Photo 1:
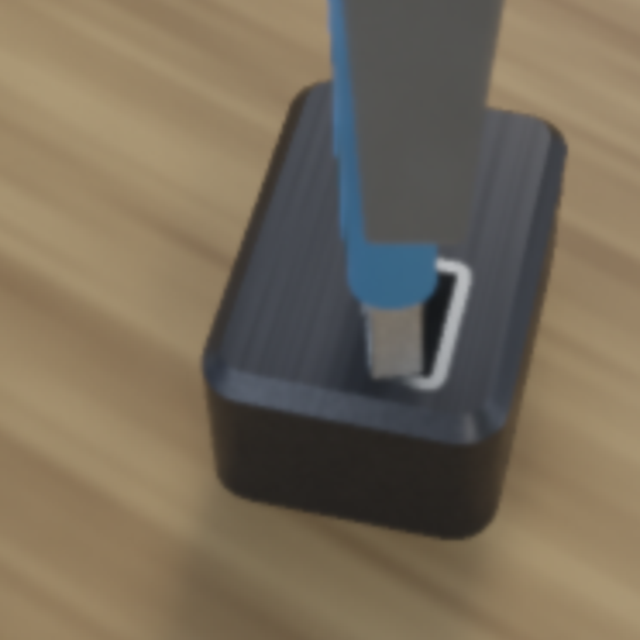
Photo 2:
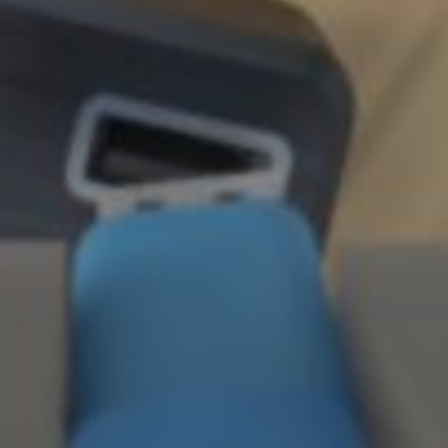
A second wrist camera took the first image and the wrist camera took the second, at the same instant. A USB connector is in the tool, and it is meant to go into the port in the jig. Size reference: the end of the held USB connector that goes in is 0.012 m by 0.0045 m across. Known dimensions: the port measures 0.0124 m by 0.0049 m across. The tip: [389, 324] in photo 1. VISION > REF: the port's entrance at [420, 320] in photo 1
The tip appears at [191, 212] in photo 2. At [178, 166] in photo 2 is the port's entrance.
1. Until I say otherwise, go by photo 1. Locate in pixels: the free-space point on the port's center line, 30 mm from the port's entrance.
[428, 109]
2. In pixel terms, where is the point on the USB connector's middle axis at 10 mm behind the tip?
[387, 258]
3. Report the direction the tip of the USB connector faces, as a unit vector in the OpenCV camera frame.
[-0.04, 0.61, 0.79]
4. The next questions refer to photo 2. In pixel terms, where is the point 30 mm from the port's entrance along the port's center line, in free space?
[198, 288]
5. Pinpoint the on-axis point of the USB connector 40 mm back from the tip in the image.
[210, 420]
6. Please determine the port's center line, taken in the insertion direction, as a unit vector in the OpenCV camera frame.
[0.00, 0.00, 1.00]
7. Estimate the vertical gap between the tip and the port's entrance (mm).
0.6 mm
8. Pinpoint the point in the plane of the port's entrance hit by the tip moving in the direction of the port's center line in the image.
[191, 209]
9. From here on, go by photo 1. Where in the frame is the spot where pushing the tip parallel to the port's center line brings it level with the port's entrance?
[389, 328]
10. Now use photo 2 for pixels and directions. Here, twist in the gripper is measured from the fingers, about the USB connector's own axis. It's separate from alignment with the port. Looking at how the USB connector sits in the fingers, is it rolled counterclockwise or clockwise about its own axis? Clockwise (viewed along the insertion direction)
Counterclockwise
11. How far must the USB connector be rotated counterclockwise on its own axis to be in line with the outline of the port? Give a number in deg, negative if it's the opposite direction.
-19.8
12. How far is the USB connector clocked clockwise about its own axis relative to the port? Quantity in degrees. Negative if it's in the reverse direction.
-19.8
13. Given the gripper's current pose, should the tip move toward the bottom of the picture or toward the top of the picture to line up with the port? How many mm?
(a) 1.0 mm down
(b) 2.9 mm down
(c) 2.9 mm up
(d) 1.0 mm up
c
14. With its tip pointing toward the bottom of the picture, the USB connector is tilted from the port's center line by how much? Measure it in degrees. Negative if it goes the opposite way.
-1.2
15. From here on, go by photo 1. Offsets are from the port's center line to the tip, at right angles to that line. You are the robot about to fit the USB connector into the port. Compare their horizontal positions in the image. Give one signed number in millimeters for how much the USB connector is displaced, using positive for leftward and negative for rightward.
+2.9 mm
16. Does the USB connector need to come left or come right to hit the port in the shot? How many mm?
Right, 2.9 mm
